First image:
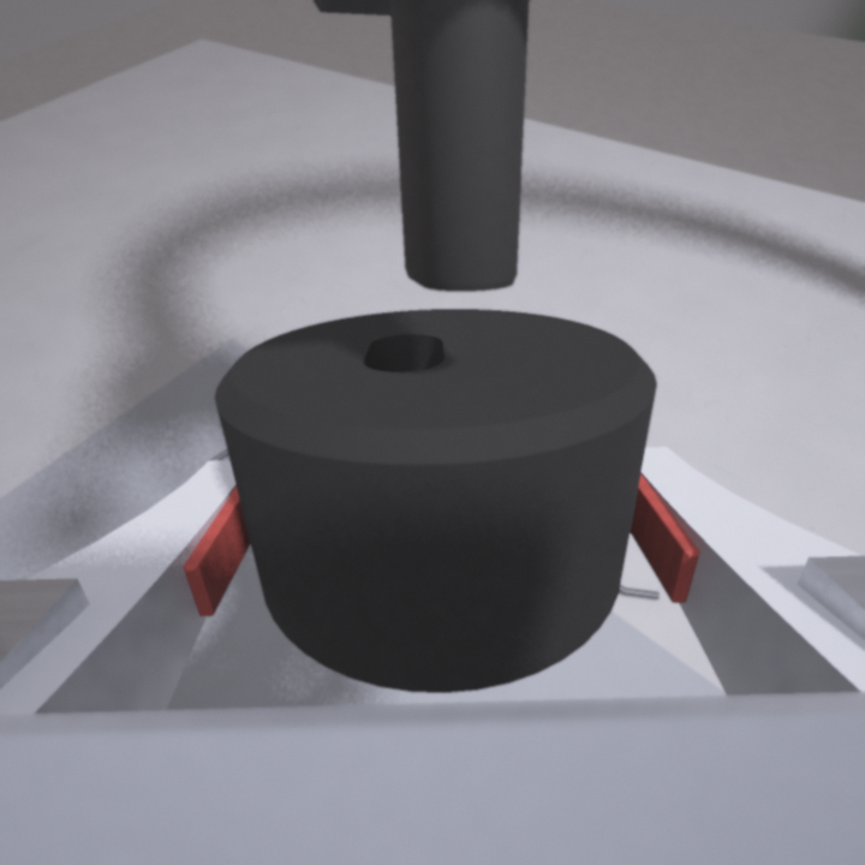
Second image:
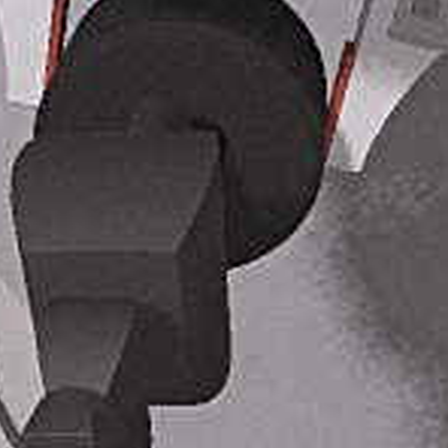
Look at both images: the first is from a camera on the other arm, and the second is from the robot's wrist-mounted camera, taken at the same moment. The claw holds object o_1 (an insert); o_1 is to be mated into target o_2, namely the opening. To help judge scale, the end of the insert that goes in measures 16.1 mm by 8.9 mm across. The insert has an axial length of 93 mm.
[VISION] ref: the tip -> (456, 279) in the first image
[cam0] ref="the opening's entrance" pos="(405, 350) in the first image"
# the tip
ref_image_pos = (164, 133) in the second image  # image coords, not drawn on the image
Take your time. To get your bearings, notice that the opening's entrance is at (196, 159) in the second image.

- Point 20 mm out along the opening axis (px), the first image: (394, 170)
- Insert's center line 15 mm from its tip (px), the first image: (455, 97)
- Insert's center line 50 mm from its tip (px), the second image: (115, 314)
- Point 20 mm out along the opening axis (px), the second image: (183, 219)
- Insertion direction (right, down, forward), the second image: [0.09, -0.60, 0.79]
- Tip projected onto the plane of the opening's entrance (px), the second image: (171, 107)
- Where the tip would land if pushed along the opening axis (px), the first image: (457, 373)
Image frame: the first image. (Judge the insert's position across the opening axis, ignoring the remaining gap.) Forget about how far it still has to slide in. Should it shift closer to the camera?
No
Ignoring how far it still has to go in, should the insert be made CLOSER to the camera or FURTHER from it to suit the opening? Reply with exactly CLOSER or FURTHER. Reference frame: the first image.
FURTHER
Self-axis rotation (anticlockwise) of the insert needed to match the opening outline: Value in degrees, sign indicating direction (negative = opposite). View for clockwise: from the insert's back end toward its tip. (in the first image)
-14
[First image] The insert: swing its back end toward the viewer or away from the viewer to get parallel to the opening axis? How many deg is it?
0°
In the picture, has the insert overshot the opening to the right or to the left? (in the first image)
It has overshot to the right.
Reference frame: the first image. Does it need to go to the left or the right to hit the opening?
left
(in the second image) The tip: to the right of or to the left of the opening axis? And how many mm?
Left, 6 mm
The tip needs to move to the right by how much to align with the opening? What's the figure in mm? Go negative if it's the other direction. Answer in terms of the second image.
6
